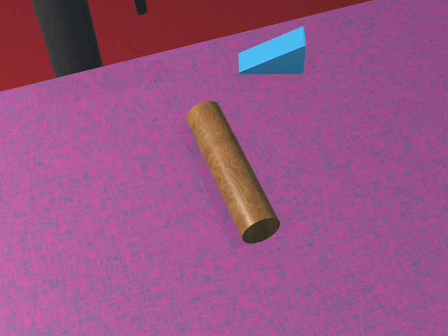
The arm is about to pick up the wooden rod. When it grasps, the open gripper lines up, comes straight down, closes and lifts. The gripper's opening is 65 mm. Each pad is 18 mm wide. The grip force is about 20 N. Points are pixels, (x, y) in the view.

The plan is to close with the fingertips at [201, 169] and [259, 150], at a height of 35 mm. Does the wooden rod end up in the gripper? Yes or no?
No
